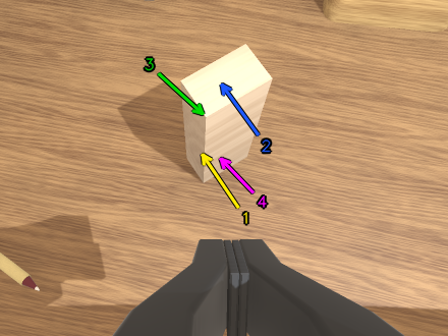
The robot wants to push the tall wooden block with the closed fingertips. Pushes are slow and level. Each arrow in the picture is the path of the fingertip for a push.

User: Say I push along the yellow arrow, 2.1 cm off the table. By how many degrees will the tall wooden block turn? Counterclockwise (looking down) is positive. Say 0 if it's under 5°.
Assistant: -44
